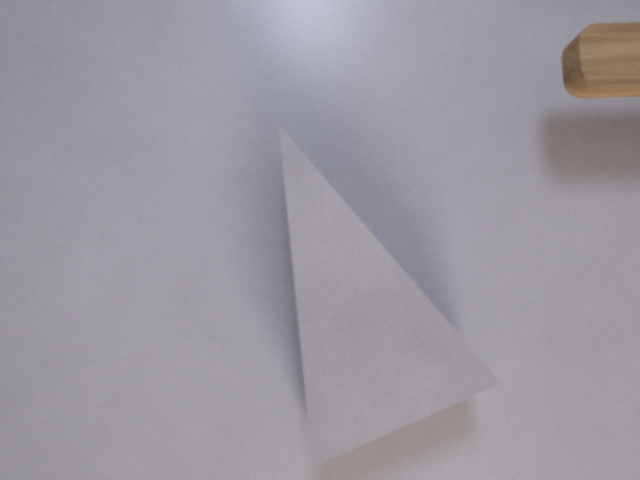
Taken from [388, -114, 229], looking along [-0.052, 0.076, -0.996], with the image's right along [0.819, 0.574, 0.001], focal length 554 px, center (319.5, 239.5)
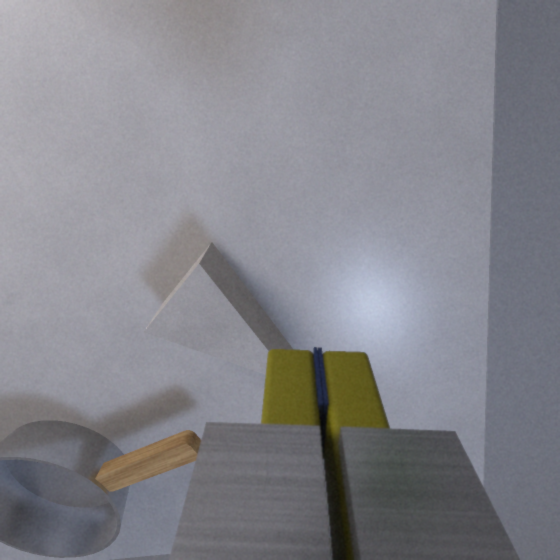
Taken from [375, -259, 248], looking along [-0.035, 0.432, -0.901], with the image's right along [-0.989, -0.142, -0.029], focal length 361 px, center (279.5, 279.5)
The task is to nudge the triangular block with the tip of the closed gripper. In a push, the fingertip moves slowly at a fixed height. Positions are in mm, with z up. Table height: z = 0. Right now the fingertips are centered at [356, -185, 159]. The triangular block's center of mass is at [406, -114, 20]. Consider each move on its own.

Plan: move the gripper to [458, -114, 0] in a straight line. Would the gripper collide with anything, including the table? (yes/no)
yes

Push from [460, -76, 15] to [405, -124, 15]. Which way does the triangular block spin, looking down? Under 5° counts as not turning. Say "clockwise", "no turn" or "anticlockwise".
clockwise

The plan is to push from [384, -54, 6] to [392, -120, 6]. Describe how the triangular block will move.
It slides, and turns counterclockwise by about 20° (seen from above).

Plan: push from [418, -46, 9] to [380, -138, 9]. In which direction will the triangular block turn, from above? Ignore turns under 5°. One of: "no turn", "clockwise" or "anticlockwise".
anticlockwise

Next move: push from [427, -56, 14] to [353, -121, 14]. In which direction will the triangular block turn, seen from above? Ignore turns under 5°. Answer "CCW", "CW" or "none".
CCW

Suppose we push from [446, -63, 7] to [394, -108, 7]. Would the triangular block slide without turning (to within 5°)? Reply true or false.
false
